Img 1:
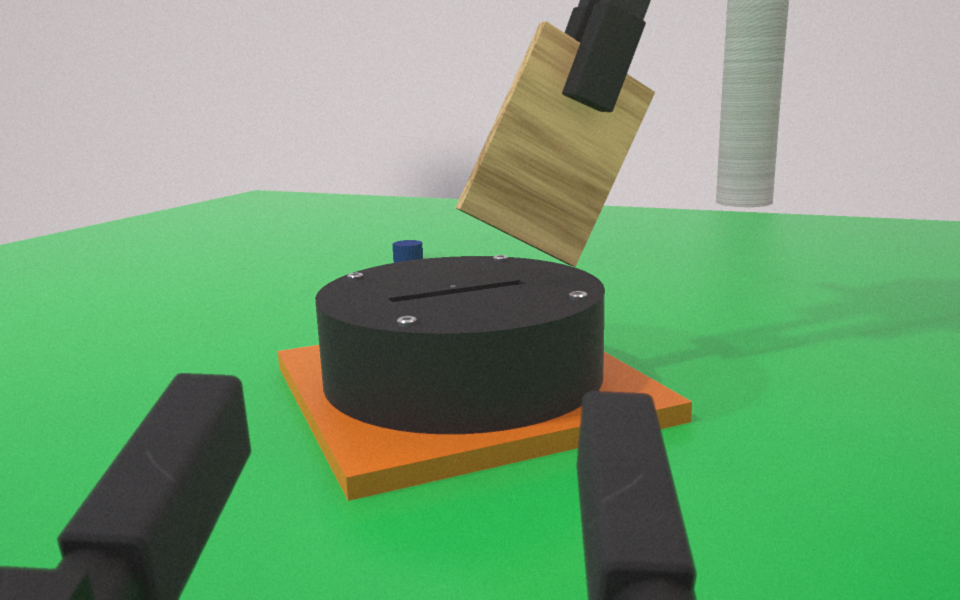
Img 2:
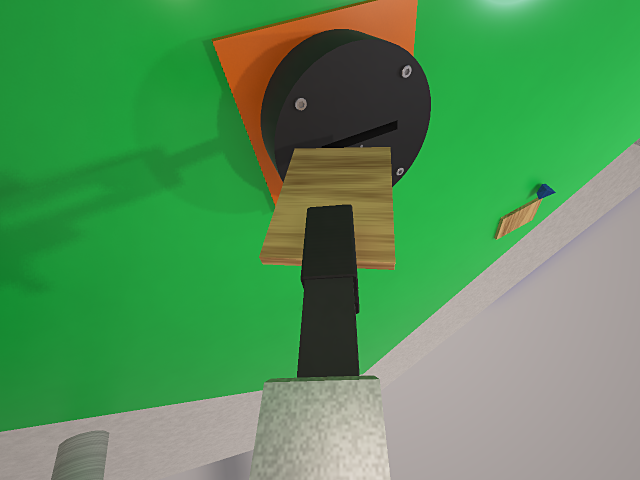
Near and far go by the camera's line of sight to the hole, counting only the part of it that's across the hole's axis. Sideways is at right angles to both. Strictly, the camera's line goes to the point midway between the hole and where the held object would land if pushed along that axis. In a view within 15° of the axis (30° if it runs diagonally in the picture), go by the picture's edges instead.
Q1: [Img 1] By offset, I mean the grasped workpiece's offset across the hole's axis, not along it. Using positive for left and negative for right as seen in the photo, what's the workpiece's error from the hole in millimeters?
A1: -22 mm
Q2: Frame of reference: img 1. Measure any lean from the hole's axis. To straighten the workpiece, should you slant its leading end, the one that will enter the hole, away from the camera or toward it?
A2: away
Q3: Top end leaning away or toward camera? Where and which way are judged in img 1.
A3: away
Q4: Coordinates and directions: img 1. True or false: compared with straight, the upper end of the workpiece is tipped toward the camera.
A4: False
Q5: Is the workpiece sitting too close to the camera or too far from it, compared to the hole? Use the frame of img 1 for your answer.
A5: Too far
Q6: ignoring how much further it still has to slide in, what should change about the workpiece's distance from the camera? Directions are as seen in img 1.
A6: make it closer
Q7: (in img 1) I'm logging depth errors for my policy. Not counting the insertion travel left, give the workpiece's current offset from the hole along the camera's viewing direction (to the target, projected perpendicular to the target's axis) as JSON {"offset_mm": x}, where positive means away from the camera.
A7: {"offset_mm": 2}
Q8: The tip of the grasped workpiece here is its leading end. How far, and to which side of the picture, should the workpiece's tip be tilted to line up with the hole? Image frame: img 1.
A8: 26° to the right
